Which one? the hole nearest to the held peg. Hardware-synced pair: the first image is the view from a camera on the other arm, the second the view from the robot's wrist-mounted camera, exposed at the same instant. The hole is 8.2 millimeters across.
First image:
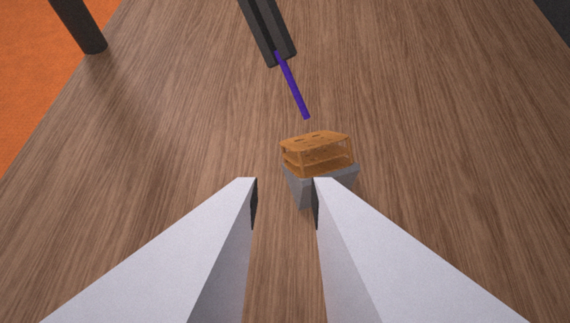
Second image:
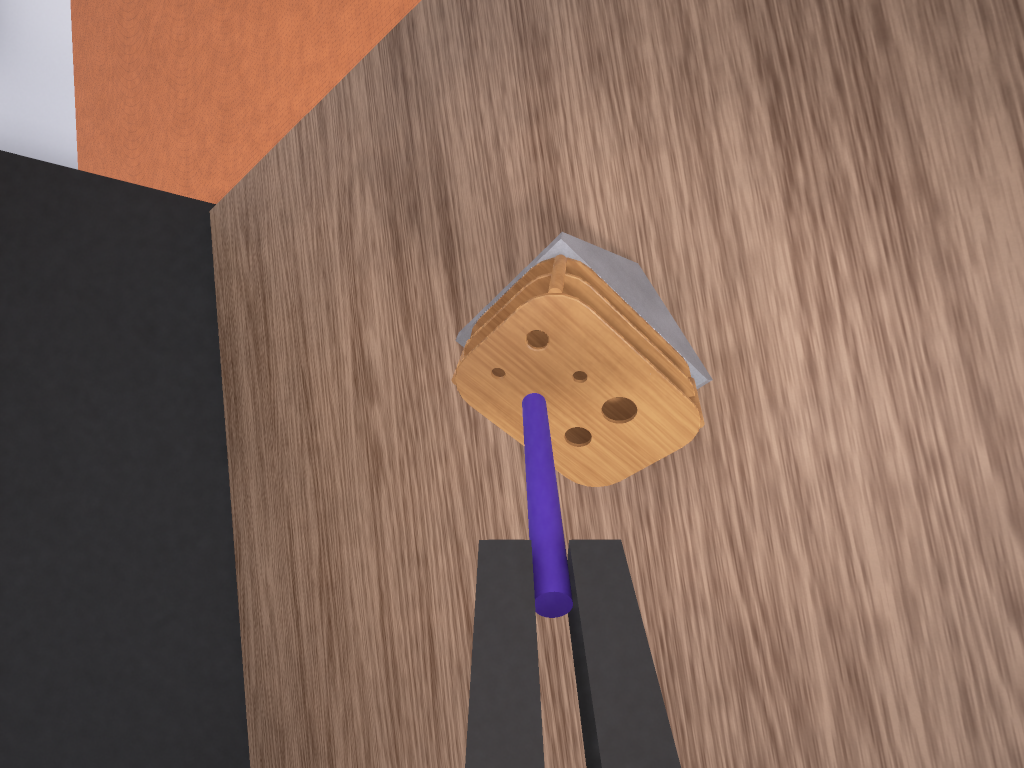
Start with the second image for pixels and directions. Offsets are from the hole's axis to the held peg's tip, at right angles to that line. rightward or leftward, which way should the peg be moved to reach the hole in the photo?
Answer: leftward

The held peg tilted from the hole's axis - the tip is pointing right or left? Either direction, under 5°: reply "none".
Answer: Left

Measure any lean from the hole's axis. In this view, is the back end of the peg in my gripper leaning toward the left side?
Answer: No

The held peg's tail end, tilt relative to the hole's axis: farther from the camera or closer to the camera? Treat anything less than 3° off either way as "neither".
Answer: Closer

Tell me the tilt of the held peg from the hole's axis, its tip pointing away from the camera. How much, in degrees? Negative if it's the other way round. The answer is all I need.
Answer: 10

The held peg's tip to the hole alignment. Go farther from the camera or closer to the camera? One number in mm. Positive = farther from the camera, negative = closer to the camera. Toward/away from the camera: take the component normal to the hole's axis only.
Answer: -5.7

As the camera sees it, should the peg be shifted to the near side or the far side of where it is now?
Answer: the near side

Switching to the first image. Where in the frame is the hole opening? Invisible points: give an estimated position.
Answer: [311, 145]

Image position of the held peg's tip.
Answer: [307, 118]

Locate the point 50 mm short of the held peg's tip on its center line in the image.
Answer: [287, 74]

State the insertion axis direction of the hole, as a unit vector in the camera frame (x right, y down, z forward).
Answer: [0.22, 0.95, 0.24]

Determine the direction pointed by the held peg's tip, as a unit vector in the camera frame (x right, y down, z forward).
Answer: [0.42, 0.87, 0.26]

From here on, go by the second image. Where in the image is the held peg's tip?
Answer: [534, 403]

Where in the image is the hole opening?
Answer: [537, 340]

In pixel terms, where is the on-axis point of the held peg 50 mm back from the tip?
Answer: [544, 511]

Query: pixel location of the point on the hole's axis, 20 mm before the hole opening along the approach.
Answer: [531, 373]

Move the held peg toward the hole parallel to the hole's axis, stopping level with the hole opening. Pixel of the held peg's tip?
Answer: [542, 354]

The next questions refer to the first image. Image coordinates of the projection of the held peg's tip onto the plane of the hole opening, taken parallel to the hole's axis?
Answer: [312, 143]
